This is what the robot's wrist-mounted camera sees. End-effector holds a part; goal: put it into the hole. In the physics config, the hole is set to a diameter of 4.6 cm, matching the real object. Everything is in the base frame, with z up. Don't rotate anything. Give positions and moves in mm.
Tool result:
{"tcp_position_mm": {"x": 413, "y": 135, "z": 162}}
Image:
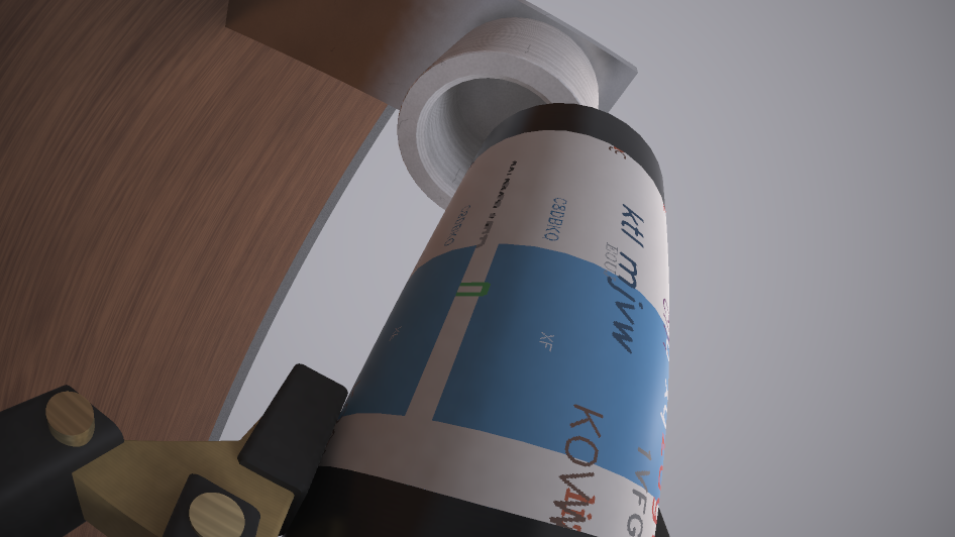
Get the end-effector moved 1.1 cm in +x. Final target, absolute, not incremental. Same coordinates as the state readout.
{"x": 424, "y": 135, "z": 162}
